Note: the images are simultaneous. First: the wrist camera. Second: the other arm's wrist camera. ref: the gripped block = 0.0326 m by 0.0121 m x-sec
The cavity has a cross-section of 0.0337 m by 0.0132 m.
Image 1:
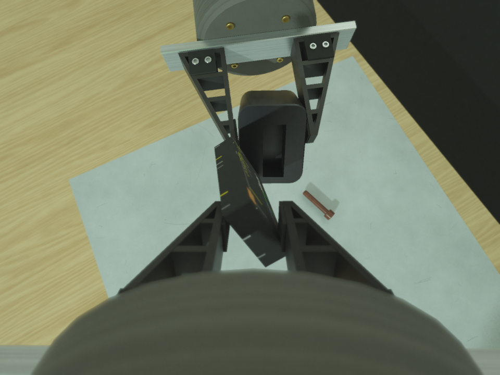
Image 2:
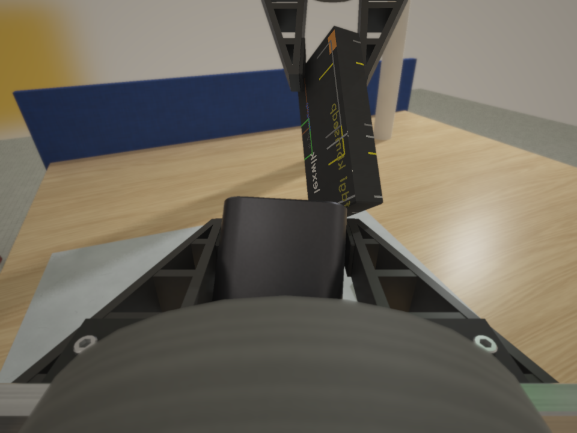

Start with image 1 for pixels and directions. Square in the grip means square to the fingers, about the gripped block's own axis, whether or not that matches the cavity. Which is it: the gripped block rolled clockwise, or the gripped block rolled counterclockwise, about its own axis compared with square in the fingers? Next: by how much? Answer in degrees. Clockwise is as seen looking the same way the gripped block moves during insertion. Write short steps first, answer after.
Across its tip, its midline runs from (230, 167) to (245, 157)
Square in the fingers, that would run from (228, 163) to (246, 161)
So it's rolled about 30° counterclockwise
So: counterclockwise, 30°

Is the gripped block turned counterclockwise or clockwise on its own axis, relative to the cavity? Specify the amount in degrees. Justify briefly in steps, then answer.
Across its tip, its midline runs from (230, 167) to (245, 157)
Matched to the cavity, that would run from (228, 163) to (246, 161)
So it's rolled about 30° counterclockwise
So: counterclockwise, 30°

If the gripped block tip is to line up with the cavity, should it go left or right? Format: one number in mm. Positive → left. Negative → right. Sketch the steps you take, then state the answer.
Tip at (237, 162), cavity at (273, 152)
Gap along the axis ≈ 3.6 mm
Pushed straight in, it lands at (238, 160)
Its miss has a component of 36.1 px left
Scale that way ≈ 1.64 px/mm
Offset = 36.1 / 1.64 = 22.0 mm
So: -22.0

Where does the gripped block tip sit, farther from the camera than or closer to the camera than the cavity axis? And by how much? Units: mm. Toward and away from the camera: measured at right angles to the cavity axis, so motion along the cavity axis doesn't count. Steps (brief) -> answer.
Image 1: tip at (237, 162), cavity at (273, 152)
Image 2: tip at (343, 213), cavity at (286, 216)
Let g be the gap along the axis, d the offset away from image 1's camera, and s the offset to the right in image 1
s ≈ -22.1 mm
In image 1 it looks 2.2 mm out along the axis: 0.38 g + 0.91 d + 0.15 s = 2.2
In image 2 it looks 3.0 mm out along the axis: 0.98 g - 0.2 d - 0.02 s = 3.0
Solving: g = 3.5 mm, d = 4.6 mm
So: farther, 4.6 mm

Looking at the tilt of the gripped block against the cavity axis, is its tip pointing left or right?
left

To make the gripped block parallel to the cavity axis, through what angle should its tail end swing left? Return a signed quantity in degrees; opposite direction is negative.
9
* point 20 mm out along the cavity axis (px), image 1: (276, 166)
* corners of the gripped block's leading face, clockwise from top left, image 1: (215, 147), (231, 137), (258, 176), (243, 185)
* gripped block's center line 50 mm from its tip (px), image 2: (330, 99)
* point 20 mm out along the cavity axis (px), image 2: (290, 167)
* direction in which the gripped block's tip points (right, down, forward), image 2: [0.08, 0.98, -0.20]
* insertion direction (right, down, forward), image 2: [-0.08, 0.98, -0.19]
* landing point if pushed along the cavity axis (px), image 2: (343, 222)
